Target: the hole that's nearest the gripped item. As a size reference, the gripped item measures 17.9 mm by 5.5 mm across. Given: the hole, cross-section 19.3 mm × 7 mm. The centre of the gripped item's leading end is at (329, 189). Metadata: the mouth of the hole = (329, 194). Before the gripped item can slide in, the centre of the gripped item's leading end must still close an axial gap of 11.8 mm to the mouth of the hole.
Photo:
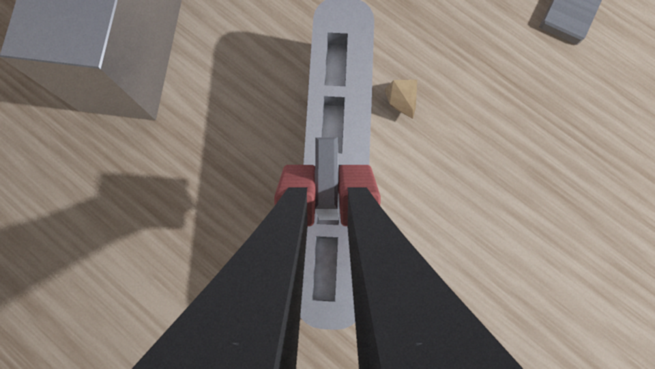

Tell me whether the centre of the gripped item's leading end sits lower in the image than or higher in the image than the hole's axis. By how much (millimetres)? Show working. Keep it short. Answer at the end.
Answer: Leading end at (329, 189), hole at (329, 194)
Gap along the axis ≈ 11.8 mm
Pushed straight in, it lands at (328, 196)
Its miss has a component of 2.7 px toward the bottom of the picture
Scale that way ≈ 3.13 px/mm
Offset = 2.7 / 3.13 = 0.9 mm
Answer: 0.9 mm lower
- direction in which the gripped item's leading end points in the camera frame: [0.03, 0.21, 0.98]
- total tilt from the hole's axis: 2°
